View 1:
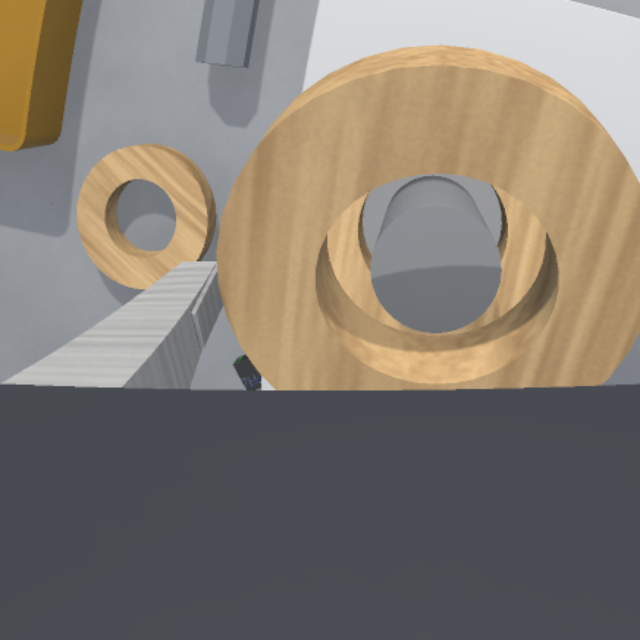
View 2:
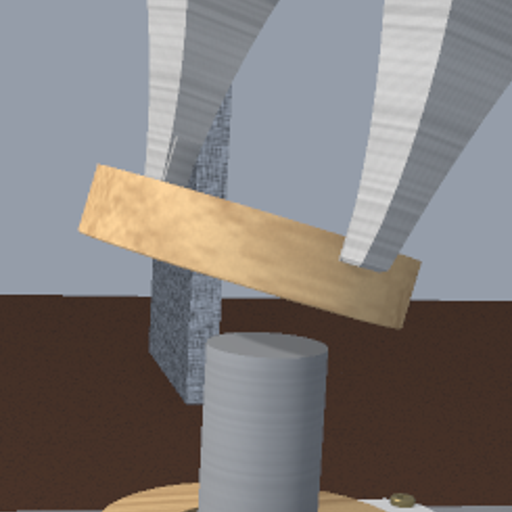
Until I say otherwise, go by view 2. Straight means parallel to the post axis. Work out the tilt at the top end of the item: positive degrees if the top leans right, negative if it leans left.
+14°

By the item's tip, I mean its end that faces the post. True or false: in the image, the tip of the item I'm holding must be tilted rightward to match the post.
True

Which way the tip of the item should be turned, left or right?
It should be turned to the right.

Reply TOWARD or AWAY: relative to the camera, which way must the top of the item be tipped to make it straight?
TOWARD

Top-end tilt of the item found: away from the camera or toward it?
The top end is tilted 8° away from the camera.

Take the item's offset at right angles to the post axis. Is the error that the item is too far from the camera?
No

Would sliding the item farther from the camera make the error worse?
No

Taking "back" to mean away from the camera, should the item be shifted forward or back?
back

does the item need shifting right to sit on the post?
yes

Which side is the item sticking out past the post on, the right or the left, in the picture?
left
